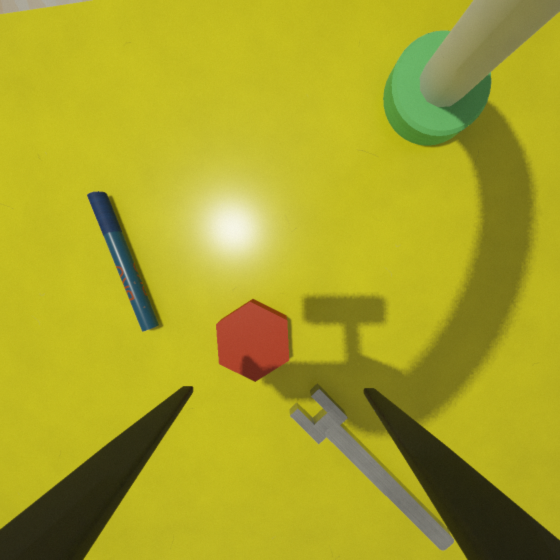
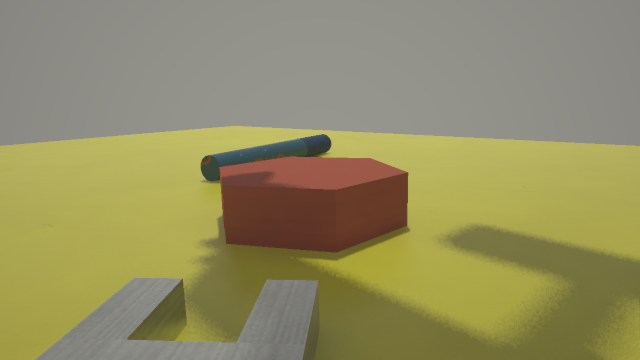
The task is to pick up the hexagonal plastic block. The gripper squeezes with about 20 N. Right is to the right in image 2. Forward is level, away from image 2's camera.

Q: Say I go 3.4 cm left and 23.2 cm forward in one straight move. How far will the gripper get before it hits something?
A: All the way
